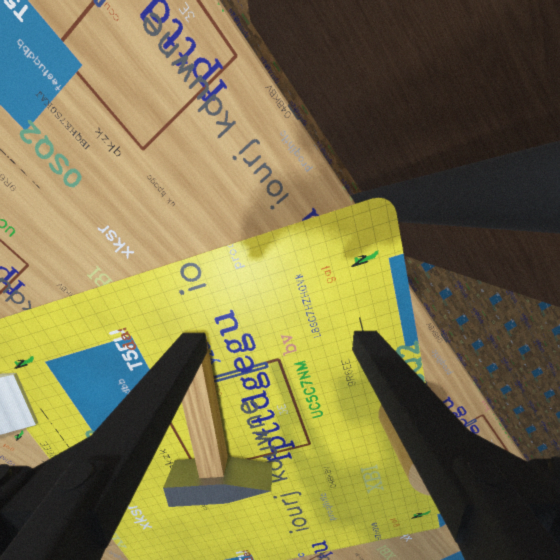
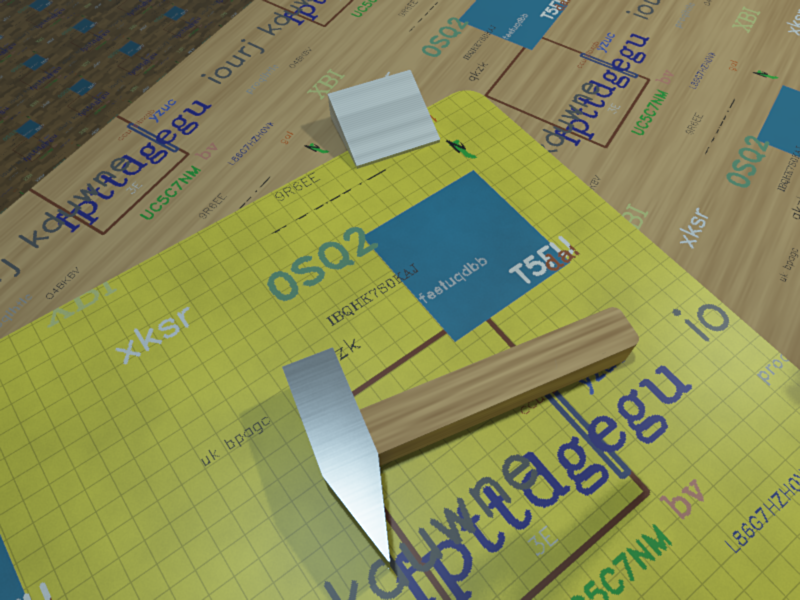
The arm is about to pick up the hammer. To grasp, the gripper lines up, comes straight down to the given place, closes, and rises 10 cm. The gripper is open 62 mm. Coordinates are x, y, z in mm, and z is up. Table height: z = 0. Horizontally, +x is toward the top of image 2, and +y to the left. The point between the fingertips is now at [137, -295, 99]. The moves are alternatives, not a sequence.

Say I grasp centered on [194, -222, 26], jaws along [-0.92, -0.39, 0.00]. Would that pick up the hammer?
No

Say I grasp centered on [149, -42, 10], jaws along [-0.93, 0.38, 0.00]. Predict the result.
It slips out as the fingers close.
